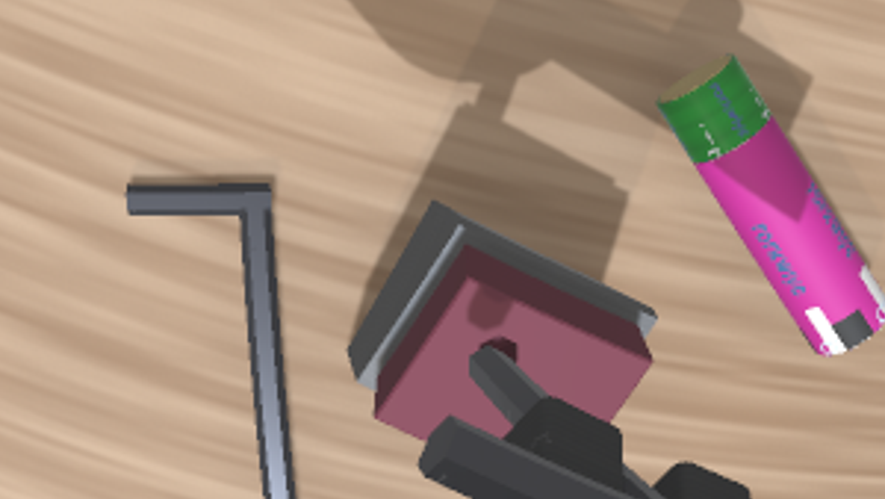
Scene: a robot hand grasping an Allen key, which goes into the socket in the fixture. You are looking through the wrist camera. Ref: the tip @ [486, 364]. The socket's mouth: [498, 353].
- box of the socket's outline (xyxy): [479, 336, 517, 370]
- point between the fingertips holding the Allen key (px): [615, 480]
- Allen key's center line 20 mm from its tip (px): [523, 402]
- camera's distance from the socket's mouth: 17.9 cm
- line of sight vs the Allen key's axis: 20°
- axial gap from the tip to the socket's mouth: 10.6 mm
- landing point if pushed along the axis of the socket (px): [483, 332]
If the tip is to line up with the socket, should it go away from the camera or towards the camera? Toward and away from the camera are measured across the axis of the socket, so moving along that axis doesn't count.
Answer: away
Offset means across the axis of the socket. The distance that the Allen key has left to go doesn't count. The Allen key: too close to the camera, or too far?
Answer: Too close
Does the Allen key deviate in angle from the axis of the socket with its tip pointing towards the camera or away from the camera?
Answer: away
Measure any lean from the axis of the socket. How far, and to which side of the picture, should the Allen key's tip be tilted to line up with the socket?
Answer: 12° to the right
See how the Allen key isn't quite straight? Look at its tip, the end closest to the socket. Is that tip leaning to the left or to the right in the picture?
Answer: Left
